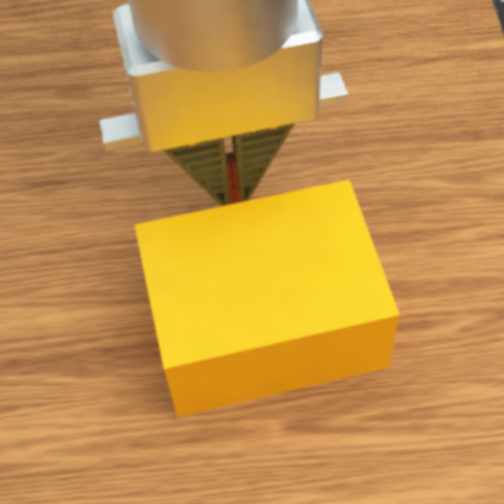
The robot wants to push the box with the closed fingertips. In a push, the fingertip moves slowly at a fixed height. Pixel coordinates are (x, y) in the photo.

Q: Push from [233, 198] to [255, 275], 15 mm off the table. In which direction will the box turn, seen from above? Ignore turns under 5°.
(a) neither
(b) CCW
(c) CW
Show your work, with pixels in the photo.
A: In the photo, it goes mostly down.
The center of mass is at [264, 297]. Projected to the push's height, it's at [264, 307].
The push's line passes through the center of mass.
Pushing down, through the center of mass, slides it with almost no turn.
Answer: a
